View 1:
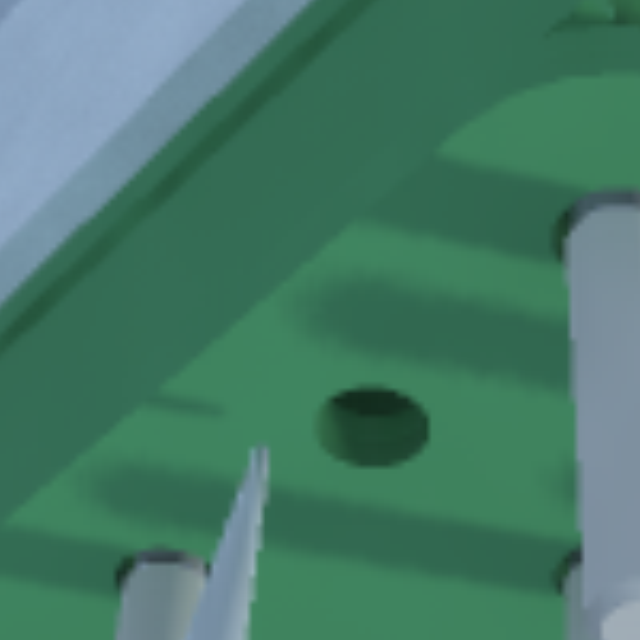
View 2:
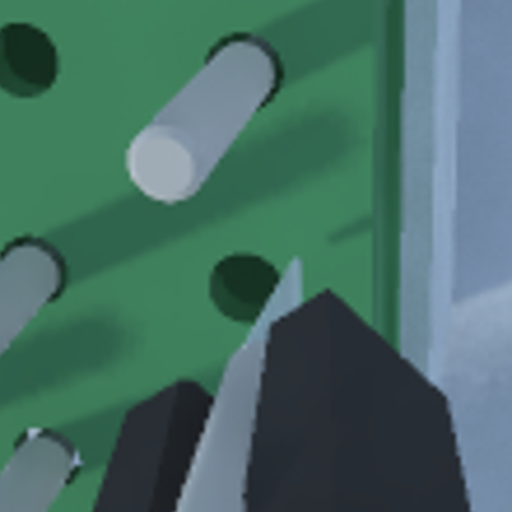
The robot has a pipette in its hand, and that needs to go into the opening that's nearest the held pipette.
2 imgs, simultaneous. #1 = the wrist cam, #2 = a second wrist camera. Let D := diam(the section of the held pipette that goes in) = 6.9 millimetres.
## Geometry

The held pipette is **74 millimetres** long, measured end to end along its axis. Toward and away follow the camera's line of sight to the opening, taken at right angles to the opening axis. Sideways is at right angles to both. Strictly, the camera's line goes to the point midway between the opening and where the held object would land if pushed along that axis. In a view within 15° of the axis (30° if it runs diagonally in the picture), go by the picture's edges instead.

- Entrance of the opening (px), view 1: (371, 428)
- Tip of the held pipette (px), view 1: (262, 451)
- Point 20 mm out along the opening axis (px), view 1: (361, 609)
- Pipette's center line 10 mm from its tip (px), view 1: (241, 538)
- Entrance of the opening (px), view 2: (246, 288)
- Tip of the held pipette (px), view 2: (296, 262)
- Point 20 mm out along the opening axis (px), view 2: (212, 353)
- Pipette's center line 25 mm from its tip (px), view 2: (276, 336)
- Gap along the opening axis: 4 mm
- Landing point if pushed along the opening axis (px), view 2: (301, 252)
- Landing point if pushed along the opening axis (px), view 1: (265, 421)

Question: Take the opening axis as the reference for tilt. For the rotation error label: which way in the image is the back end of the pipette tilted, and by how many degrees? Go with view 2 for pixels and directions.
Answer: Right, 3°

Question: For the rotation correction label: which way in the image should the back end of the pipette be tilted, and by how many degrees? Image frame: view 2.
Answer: Left, 3°

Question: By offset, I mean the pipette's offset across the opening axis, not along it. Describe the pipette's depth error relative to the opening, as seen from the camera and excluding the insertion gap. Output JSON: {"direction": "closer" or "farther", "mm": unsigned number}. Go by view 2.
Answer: {"direction": "closer", "mm": 8}

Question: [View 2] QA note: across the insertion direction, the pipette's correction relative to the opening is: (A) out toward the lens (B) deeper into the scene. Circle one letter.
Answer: B

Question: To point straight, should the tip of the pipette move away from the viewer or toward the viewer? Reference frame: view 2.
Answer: toward
